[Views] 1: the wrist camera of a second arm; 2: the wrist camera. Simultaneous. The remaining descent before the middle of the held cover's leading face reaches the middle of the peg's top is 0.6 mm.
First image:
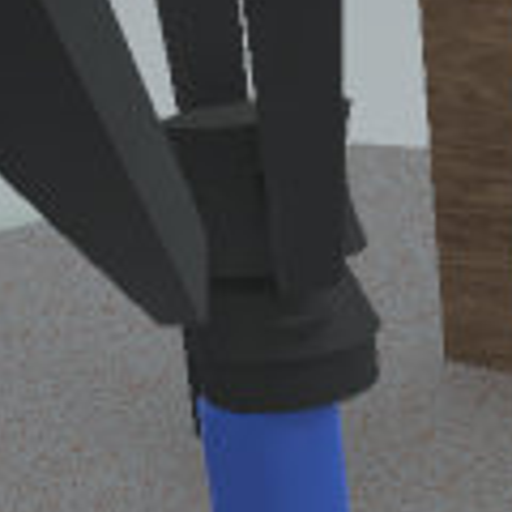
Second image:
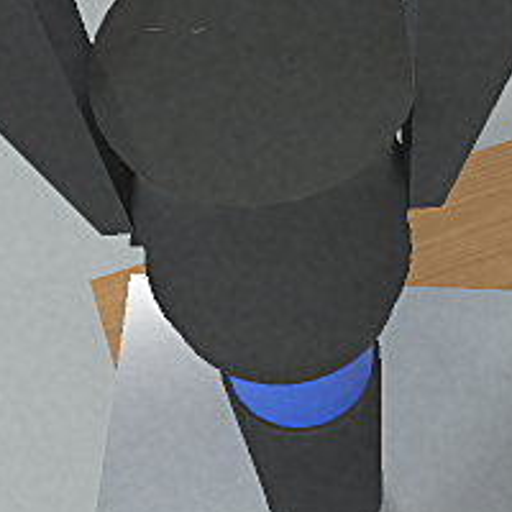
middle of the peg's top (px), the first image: [267, 394]
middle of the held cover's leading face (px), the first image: [291, 385]
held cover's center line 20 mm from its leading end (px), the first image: [277, 277]
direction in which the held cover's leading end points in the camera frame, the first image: [0.10, 0.95, 0.30]
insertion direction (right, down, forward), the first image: [0.08, 0.95, 0.31]
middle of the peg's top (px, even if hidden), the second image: [278, 248]
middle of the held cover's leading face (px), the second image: [281, 276]
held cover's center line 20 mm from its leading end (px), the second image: [271, 205]
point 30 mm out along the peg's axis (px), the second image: [257, 134]
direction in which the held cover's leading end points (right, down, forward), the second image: [0.08, 0.43, 0.90]
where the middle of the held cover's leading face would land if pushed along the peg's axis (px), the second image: [281, 278]
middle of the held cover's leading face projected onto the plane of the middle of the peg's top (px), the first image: [291, 388]
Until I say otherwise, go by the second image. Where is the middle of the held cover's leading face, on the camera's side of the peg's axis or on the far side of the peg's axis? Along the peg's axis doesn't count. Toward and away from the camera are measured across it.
camera's side
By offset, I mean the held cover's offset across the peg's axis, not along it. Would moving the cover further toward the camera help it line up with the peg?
No
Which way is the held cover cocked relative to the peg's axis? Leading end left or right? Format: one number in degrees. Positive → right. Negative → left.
-1.5
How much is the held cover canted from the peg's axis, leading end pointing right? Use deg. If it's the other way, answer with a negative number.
-1.5
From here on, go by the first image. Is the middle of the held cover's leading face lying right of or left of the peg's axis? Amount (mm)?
4.4 mm right
